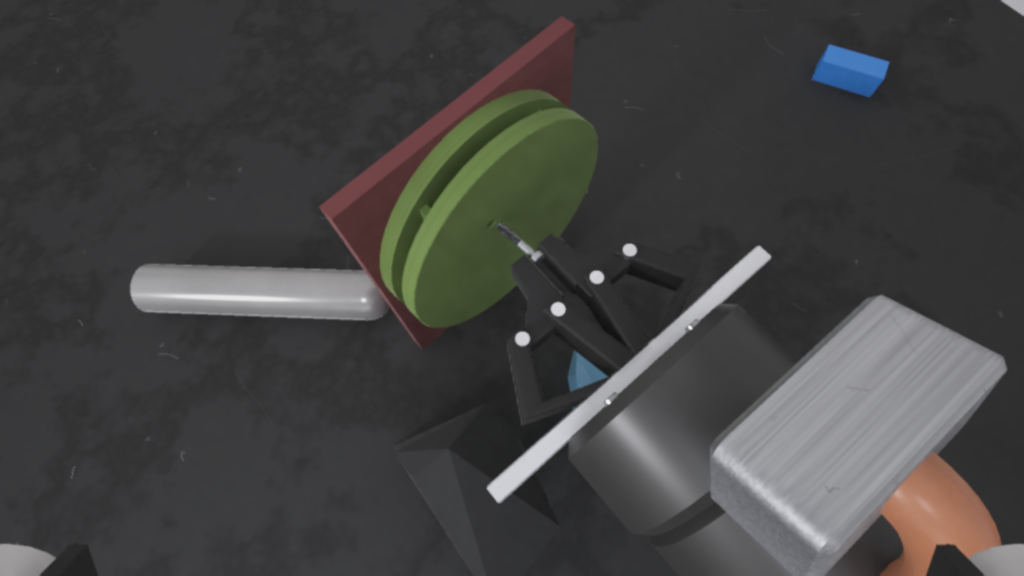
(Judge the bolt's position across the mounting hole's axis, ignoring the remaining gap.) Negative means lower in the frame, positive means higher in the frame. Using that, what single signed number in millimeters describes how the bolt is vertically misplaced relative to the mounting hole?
+1.4 mm
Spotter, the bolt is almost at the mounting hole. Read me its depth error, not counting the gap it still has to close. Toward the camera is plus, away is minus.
+3.1 mm
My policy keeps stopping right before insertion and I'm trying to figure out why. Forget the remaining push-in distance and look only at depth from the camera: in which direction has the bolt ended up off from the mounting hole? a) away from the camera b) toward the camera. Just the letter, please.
b
